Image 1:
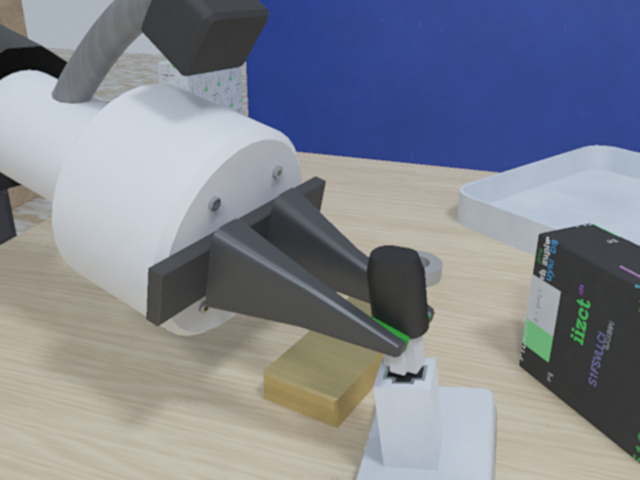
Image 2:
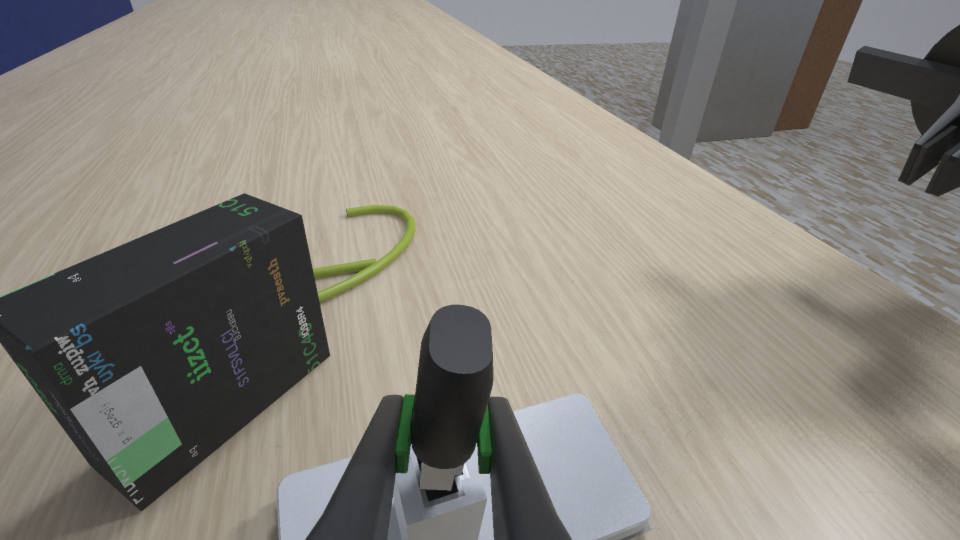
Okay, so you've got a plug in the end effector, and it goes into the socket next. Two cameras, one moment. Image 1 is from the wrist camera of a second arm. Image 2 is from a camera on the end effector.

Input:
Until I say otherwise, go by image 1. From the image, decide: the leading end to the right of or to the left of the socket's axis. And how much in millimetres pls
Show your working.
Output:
Leading end at (404, 363), socket at (405, 372)
Gap along the axis ≈ 3.2 mm
Pushed straight in, it lands at (405, 372)
Its miss has a component of 0.3 px to the right
Scale that way ≈ 3.03 px/mm
Offset = 0.3 / 3.03 = 0.1 mm
=> 0.1 mm right
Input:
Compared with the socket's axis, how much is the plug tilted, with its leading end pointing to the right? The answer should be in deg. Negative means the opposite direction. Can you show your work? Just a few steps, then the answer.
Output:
Leading end at (404, 363)
30 mm back along its center line: (397, 287)
If it were straight, that would be at (395, 282)
The difference has a component of 0.6 px to the right
At about 3.22 px/mm, that's 0.6 / 3.22 = 0.2 mm
Its tail end leans asin(0.2 / 30) = 0° that way
=> 0
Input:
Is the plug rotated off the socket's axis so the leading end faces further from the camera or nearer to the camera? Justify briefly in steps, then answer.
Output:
If it were straight, the plug would be seen about 57° from end-on
It's seen about 52° from end-on
Its tail end leans 57 - 52 = 5° nearer to the camera, so its leading end points further from the camera
=> further
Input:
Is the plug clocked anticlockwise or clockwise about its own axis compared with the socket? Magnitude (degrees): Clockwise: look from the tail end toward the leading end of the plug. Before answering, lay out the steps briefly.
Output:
Across its leading end, its midline runs from (389, 359) to (420, 368)
Matched to the socket, that would run from (387, 363) to (422, 364)
So it's rolled about 18° clockwise
=> 18° clockwise
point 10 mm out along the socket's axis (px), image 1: (402, 346)
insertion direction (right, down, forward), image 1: [0.14, 0.92, 0.38]
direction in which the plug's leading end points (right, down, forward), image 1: [0.14, 0.88, 0.46]
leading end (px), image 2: (436, 464)
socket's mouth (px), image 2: (436, 471)
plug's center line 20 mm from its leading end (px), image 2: (446, 411)
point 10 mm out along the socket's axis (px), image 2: (437, 449)
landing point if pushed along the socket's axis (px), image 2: (436, 470)
